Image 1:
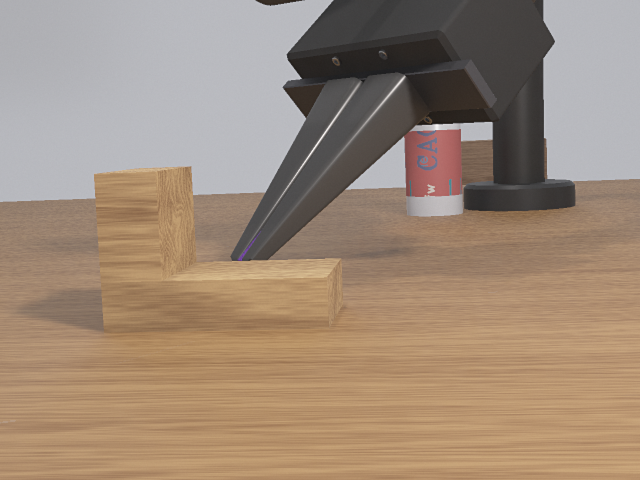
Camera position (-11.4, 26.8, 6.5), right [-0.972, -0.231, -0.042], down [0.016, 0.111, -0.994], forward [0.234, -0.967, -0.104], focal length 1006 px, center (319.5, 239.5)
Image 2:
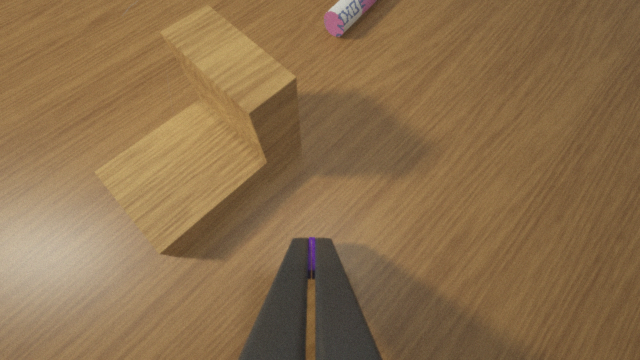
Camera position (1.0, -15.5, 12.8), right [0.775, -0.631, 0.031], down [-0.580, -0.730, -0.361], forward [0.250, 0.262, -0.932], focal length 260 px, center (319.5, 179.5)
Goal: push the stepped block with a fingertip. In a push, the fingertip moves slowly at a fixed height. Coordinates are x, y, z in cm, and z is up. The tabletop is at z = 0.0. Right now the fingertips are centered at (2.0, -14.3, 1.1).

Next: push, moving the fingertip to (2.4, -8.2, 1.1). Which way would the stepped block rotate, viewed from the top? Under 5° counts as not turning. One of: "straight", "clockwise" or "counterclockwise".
counterclockwise

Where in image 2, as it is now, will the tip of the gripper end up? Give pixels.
(243, 140)

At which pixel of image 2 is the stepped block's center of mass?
(219, 136)

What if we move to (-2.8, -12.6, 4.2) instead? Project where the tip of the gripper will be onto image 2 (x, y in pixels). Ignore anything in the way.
(150, 284)

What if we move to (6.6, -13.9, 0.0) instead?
(375, 182)
